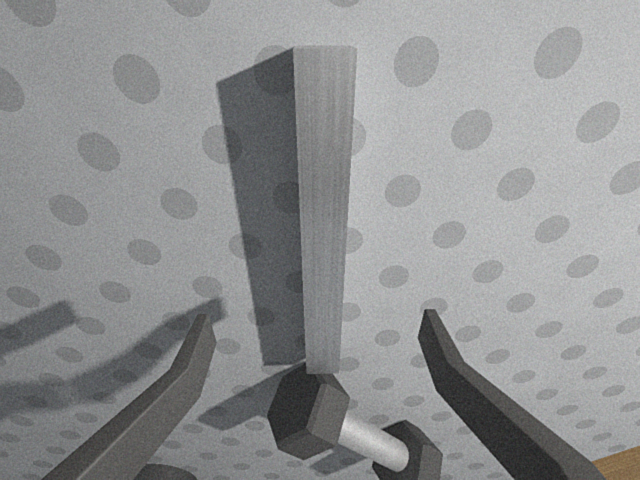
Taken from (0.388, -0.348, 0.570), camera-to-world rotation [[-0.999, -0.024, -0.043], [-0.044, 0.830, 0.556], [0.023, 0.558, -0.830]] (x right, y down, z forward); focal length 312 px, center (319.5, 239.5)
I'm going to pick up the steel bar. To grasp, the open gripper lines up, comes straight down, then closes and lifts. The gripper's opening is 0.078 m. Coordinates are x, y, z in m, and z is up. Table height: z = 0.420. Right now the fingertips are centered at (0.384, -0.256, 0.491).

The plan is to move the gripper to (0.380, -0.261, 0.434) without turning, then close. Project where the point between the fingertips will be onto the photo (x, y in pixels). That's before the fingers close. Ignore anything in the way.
(323, 232)

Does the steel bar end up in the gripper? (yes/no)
yes
